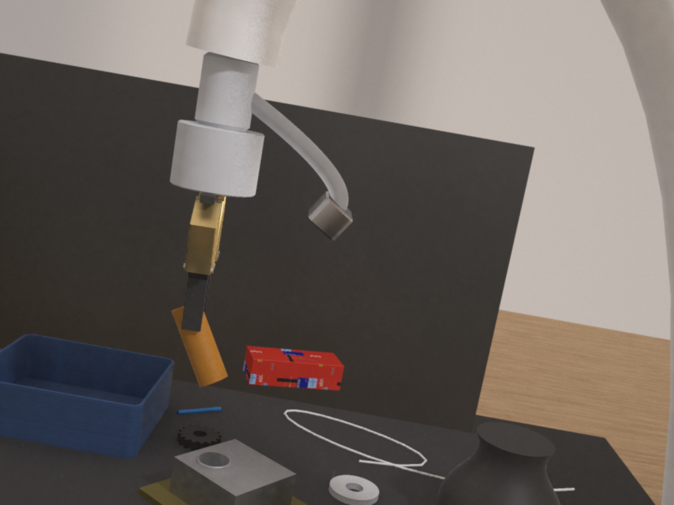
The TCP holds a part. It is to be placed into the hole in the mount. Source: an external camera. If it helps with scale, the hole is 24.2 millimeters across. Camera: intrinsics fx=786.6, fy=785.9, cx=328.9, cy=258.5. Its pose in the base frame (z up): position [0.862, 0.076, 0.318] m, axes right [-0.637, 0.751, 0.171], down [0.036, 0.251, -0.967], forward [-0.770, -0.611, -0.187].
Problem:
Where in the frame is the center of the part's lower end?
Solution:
(213, 381)
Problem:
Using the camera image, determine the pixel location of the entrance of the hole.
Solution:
(214, 459)
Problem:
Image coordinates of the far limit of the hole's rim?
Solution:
(214, 452)
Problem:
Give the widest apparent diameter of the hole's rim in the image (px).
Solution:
31 px
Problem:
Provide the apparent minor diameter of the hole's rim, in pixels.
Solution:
14 px
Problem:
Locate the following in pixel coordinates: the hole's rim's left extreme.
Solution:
(198, 457)
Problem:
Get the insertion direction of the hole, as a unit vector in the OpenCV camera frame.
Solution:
[-0.17, 0.97, 0.19]
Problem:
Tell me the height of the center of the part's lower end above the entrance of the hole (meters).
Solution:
0.054 m
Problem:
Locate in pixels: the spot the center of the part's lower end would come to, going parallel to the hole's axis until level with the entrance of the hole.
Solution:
(204, 444)
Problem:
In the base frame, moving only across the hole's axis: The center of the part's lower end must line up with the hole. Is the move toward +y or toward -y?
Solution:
+y
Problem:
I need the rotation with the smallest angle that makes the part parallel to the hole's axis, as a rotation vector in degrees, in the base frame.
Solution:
[-30, -12, 0]
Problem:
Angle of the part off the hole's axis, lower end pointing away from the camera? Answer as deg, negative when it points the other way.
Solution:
-14
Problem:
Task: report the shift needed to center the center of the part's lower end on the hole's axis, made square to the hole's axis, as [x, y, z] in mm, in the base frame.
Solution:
[9.8, 23.2, 0.0]
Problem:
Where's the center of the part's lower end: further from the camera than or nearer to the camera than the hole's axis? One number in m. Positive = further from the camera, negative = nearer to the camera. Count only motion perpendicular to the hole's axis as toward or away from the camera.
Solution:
0.023
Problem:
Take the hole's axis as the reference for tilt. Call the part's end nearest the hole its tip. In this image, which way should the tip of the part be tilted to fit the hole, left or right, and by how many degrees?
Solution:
Left, 29 degrees
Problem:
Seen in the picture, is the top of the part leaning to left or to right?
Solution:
left
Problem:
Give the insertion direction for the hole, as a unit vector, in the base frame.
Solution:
[0.00, 0.00, -1.00]
